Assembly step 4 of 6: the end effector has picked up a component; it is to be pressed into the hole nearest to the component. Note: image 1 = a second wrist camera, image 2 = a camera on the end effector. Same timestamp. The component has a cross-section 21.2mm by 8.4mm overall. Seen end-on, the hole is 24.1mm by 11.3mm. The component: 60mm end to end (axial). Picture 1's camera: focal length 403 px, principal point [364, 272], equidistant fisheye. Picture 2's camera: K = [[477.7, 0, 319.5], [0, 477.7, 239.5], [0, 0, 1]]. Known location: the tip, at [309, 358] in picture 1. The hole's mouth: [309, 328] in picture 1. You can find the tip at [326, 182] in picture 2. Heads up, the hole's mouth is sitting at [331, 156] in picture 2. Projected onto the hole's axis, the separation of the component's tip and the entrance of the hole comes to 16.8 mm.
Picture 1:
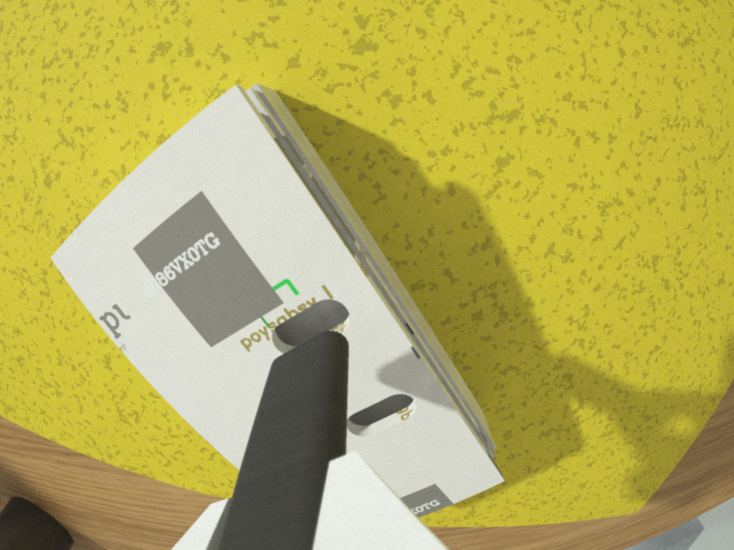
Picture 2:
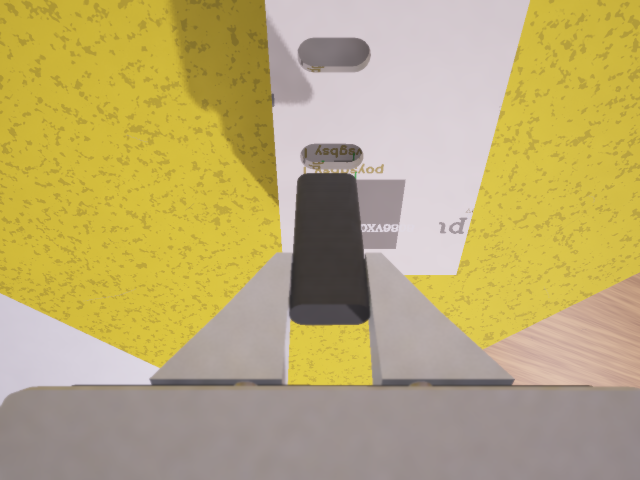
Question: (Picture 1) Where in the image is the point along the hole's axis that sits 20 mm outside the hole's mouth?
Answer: [301, 370]
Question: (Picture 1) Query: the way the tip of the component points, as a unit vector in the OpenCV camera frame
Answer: [-0.02, -0.37, 0.93]
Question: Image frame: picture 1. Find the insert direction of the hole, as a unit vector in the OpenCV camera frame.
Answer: [-0.02, -0.37, 0.93]
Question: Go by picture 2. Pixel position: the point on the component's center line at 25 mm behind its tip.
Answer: [327, 228]
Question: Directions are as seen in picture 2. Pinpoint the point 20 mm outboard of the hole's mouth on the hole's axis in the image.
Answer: [332, 187]
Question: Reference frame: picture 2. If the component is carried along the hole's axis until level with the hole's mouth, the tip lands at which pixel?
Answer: [326, 157]
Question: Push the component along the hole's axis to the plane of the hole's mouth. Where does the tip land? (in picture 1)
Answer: [315, 324]
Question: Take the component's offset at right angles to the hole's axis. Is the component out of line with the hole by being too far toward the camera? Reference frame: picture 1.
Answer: Yes
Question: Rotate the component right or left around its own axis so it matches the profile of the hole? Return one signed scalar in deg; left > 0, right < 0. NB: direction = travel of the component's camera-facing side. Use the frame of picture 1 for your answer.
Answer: 0.0
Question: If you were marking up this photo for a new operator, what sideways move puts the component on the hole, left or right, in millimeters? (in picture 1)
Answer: Left, 1 mm
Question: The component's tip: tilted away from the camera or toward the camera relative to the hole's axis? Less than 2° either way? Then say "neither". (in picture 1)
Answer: neither
